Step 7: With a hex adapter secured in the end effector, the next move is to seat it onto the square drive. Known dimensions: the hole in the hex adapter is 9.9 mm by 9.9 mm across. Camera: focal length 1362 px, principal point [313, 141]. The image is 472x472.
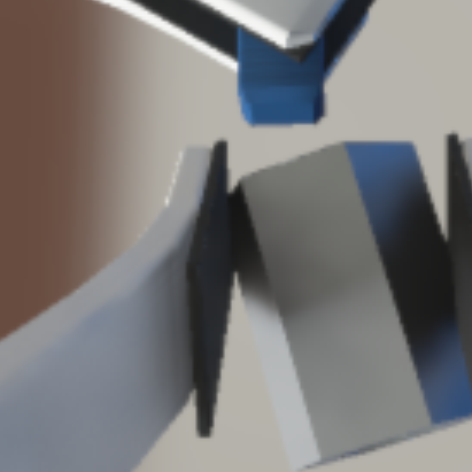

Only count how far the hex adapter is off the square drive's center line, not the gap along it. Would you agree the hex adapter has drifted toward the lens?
Yes

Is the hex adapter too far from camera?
No

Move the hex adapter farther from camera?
Yes

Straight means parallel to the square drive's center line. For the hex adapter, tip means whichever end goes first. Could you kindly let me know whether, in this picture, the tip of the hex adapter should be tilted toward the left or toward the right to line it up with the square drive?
The tip should be tilted toward the right.

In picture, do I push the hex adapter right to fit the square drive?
No

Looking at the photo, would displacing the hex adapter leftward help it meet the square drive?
Yes

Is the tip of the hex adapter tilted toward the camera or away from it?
toward
